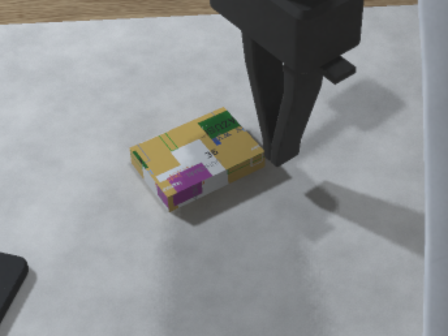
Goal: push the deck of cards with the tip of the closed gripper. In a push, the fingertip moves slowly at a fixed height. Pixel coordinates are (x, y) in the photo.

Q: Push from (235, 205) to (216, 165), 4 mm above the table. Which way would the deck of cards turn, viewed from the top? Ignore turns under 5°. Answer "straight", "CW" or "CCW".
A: CCW
